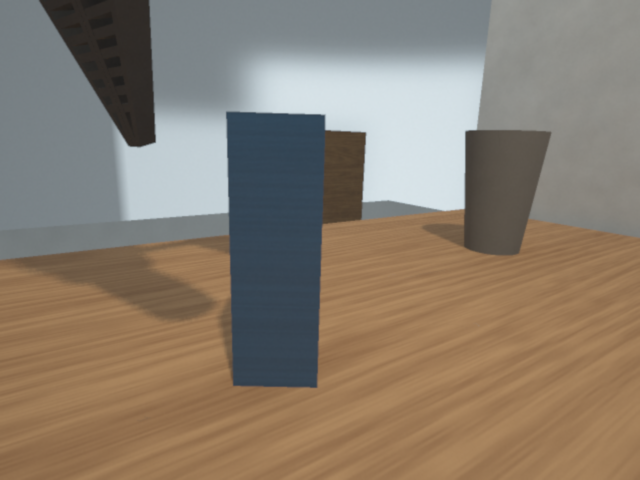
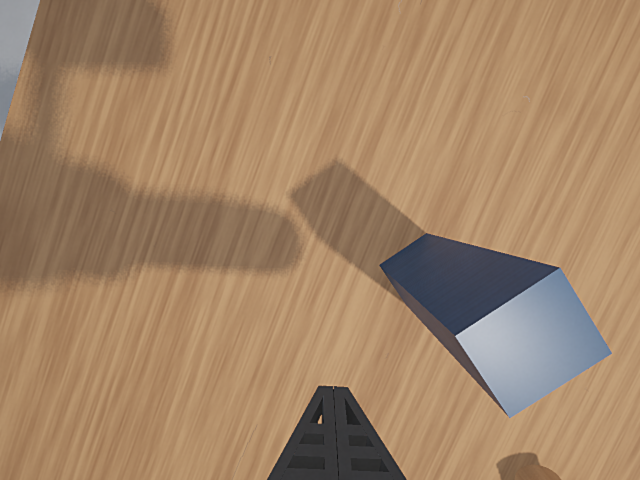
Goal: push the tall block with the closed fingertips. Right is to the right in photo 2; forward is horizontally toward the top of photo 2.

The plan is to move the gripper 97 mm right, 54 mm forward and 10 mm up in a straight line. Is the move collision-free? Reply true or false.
false
